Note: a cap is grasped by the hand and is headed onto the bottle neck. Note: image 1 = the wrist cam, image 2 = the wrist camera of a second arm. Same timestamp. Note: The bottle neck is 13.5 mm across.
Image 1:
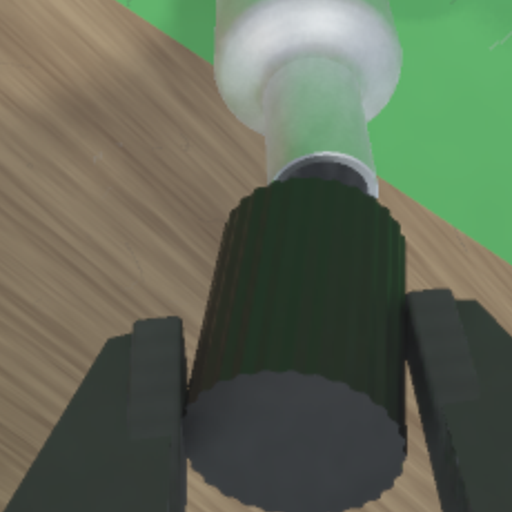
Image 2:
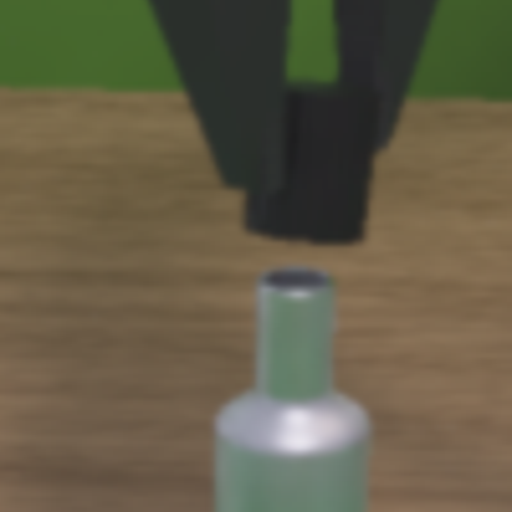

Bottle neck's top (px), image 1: [323, 197]
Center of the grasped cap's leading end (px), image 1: [314, 246]
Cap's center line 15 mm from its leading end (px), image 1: [301, 362]
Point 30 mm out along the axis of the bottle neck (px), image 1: [349, 427]
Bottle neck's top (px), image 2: [296, 279]
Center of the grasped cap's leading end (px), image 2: [303, 232]
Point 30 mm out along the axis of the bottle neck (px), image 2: [299, 101]
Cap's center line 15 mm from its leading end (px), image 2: [313, 141]
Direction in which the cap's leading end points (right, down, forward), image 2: [-0.09, 0.92, 0.38]
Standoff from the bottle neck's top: 8 mm
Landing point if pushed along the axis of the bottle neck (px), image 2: [302, 276]
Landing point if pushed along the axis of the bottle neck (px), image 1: [309, 198]

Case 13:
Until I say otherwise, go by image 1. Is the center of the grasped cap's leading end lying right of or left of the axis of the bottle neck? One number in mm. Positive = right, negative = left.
-2

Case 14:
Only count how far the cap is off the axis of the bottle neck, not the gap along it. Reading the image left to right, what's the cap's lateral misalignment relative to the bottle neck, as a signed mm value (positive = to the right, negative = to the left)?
-2 mm

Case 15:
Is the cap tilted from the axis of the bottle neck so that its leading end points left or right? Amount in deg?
9° right

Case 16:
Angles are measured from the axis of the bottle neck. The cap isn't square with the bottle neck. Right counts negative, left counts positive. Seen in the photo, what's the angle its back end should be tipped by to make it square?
-9°

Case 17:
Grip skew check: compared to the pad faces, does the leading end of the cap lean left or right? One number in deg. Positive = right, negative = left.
+11

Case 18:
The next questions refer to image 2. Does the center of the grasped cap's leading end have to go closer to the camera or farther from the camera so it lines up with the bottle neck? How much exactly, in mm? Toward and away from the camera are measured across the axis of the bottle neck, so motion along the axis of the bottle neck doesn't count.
1 mm closer

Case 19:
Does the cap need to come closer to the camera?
Yes.
